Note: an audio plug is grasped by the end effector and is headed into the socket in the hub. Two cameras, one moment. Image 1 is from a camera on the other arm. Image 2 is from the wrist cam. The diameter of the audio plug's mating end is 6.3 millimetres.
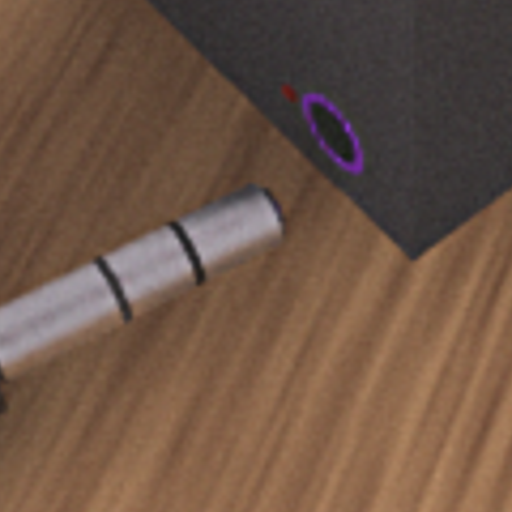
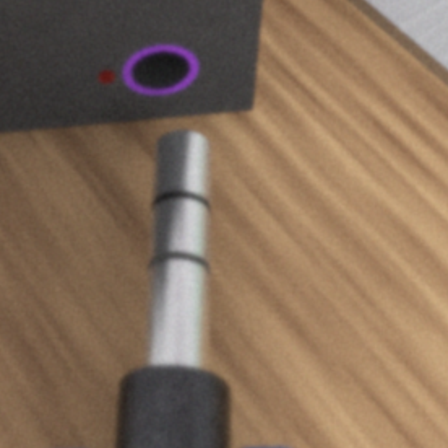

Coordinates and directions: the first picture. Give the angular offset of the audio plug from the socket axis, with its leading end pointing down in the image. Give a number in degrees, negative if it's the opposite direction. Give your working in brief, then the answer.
Leading end at [274, 208]
20 mm back along its center line: [81, 305]
If it were straight, that would be at [100, 332]
The difference has a component of 32.5 px up in the image
At about 11.17 px/mm, that's 32.5 / 11.17 = 2.9 mm
Its tail end leans asin(2.9 / 20) = 8° that way, so its leading end points down in the image
Answer: 8
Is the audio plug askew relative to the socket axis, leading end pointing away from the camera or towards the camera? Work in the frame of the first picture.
Towards
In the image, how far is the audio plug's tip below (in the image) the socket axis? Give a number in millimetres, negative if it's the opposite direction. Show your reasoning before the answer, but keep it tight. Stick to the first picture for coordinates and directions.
Leading end at [274, 208], socket at [333, 132]
Gap along the axis ≈ 8.6 mm
Pushed straight in, it lands at [345, 158]
Its miss has a component of 28.1 px down in the image
Scale that way ≈ 10.64 px/mm
Offset = 28.1 / 10.64 = 2.6 mm
Answer: 2.6
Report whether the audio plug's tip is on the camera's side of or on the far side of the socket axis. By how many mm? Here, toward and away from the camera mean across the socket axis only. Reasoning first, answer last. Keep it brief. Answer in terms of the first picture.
The first picture: leading end at [274, 208], socket at [333, 132]
The second picture: leading end at [183, 141], socket at [160, 70]
Let g be the gap along the axis, d the offset away from the first picture's camera, and s the offset downward in the first picture
s ≈ 2.6 mm
In the first picture it looks 8.5 mm out along the axis: 0.94 g + 0.35 d = 8.5
In the second picture it looks 1.4 mm across the axis (right is positive): -0.56 d + 0.83 s = 1.4
Solving: g = 8.5 mm, d = 1.4 mm
Answer: 1.4 mm to the far side
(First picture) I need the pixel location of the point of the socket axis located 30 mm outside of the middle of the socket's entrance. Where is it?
[72, 315]
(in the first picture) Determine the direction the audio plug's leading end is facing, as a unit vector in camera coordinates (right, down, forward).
[0.86, -0.43, 0.28]
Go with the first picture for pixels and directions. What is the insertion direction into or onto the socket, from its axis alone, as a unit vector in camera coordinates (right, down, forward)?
[0.77, -0.55, 0.33]
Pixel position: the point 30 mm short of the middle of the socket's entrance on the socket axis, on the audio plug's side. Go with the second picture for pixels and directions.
[194, 301]
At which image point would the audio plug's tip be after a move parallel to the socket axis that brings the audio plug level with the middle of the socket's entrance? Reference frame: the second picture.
[174, 83]
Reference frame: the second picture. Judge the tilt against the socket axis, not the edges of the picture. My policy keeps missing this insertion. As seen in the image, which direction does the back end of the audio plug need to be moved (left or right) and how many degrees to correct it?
Right, 9 degrees
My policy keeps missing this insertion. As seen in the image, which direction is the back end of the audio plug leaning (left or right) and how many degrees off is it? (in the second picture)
Left, 9 degrees
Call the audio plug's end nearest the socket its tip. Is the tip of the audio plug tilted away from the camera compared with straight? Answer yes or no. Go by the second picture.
yes
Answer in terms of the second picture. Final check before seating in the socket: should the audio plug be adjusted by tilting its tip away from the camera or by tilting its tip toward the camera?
It should be adjusted by tilting its tip 2° toward the camera.
